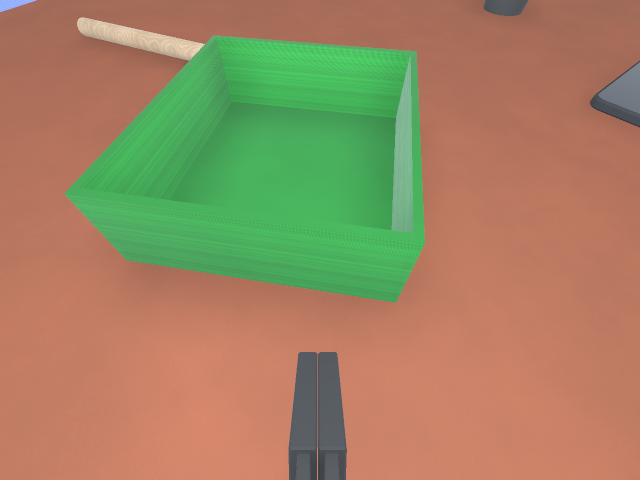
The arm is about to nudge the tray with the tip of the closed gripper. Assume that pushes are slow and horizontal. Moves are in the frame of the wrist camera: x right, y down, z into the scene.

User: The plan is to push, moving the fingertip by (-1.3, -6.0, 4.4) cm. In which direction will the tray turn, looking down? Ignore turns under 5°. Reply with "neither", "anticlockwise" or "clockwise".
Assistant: neither
